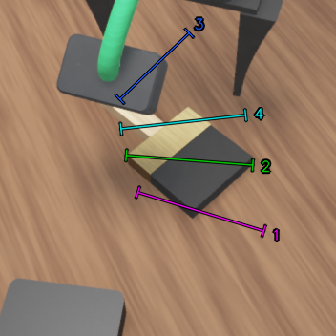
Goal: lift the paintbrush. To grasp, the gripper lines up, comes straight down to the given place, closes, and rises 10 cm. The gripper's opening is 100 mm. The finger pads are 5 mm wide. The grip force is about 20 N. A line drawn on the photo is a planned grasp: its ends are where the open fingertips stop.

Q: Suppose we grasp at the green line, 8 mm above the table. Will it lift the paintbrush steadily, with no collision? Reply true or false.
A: true
